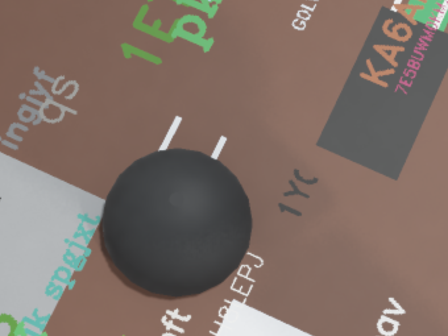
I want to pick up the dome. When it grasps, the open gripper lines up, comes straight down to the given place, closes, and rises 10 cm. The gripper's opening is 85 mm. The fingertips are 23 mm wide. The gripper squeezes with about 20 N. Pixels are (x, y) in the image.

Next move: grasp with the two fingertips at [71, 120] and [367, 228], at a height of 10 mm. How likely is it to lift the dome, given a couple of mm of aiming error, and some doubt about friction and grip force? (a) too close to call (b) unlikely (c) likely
a
